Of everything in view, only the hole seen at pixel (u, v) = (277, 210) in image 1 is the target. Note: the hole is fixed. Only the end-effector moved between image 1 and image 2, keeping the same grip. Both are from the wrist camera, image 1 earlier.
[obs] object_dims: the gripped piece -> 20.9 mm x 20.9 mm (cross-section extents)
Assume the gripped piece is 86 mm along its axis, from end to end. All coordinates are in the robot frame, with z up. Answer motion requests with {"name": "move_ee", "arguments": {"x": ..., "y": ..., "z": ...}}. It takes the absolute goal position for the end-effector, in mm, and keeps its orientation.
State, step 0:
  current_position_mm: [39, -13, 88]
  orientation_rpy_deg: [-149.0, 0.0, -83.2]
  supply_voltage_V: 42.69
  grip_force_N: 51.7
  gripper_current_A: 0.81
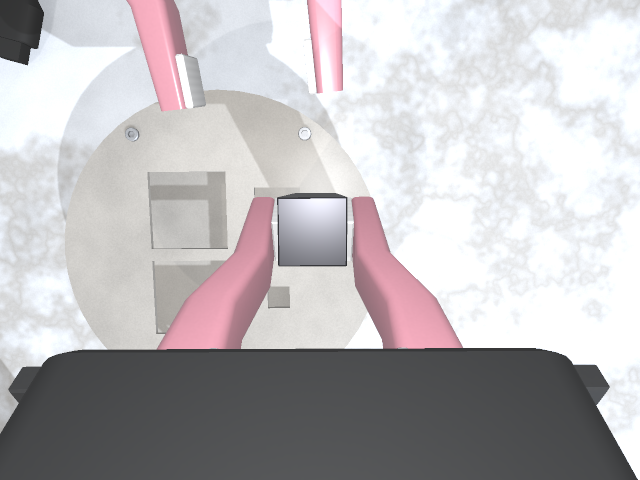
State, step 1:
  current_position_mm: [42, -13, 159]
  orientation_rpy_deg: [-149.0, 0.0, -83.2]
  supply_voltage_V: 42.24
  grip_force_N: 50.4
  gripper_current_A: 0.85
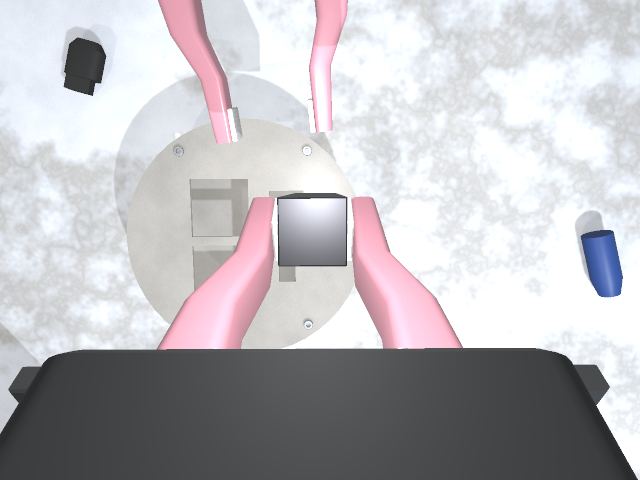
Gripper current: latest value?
0.85 A

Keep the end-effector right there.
{"name": "move_ee", "arguments": {"x": 42, "y": -13, "z": 159}}

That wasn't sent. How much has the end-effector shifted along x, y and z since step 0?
[3, 0, 71]
